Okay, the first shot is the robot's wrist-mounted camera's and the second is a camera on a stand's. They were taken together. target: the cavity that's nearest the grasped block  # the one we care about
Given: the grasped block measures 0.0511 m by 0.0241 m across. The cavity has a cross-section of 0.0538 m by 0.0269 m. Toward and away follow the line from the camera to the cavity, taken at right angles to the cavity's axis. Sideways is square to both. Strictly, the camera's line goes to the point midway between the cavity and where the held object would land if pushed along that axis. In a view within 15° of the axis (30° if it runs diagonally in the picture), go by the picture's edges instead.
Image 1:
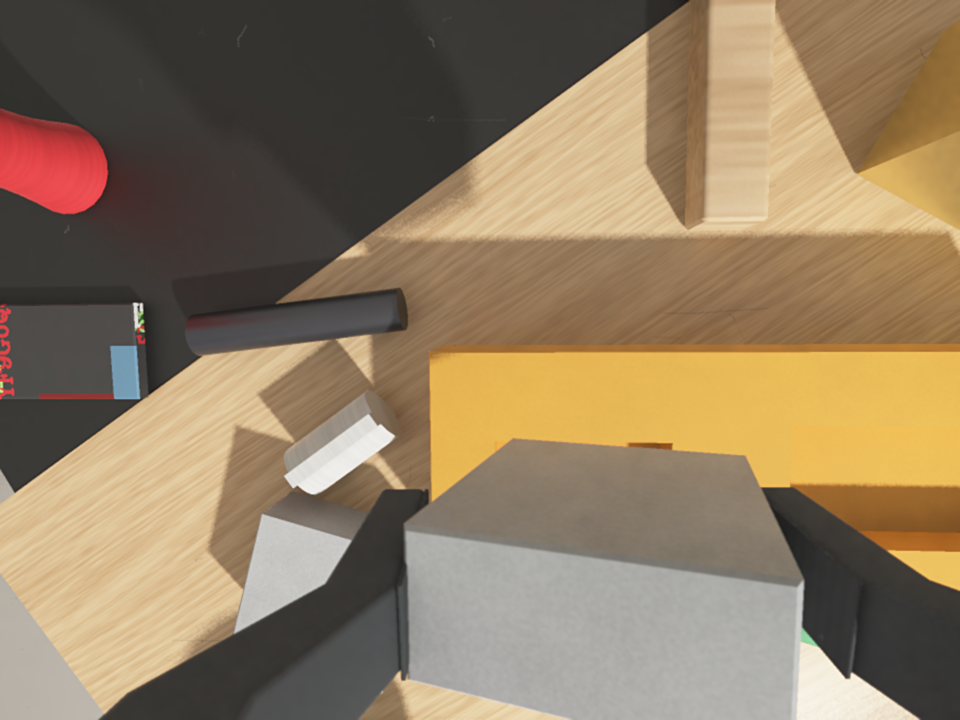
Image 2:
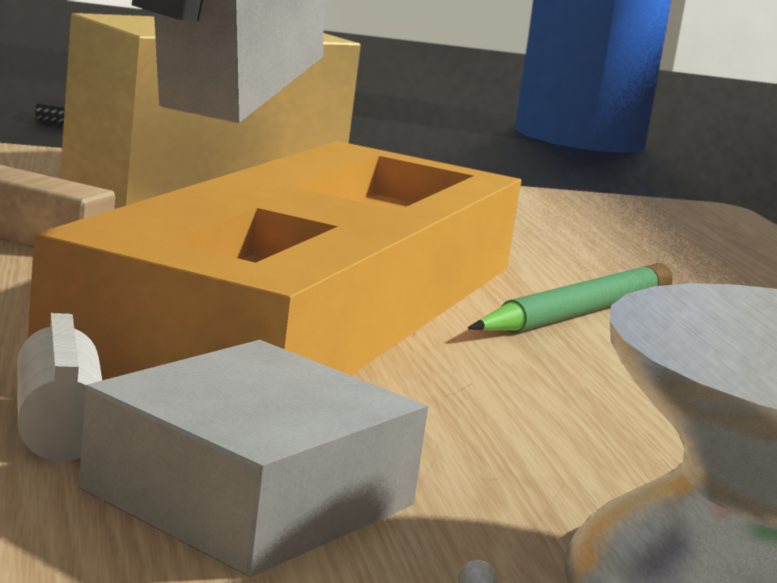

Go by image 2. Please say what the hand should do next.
Swing the grasped block's tail end 6° right and 14° away from the camera, pivoting on its leading end. Shift the grasped block 7.6 mm right and 8.4 mm toward the camera. Then guide it straight in.
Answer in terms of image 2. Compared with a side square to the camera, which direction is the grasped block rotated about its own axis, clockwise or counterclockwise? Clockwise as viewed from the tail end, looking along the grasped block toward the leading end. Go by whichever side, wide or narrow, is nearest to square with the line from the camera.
Clockwise
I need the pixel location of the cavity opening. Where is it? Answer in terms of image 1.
(582, 485)
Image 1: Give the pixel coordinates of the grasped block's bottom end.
(620, 496)
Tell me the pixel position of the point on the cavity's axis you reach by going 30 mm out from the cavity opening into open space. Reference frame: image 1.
(595, 523)
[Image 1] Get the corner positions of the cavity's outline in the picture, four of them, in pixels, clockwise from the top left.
(494, 441), (672, 442), (670, 529), (495, 526)
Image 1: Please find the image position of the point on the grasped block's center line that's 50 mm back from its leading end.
(585, 614)
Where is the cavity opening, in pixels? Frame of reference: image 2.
(256, 233)
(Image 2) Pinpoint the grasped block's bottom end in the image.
(244, 82)
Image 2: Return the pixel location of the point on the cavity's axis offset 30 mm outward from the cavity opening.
(267, 128)
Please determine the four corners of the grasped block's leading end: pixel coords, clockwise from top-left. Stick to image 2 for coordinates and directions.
(163, 107), (250, 45), (319, 59), (238, 123)
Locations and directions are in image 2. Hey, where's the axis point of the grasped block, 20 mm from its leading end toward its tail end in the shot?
(243, 13)
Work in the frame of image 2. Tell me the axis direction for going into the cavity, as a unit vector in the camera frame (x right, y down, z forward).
[-0.13, 0.95, 0.28]
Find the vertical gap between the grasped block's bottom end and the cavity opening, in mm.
40.5 mm
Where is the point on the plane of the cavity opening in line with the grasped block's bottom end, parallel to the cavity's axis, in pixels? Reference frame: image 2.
(230, 223)
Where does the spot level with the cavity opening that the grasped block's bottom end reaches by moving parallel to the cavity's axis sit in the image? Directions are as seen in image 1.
(596, 451)
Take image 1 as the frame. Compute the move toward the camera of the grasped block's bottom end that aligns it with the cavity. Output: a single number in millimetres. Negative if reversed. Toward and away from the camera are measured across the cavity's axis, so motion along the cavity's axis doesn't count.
-8.1
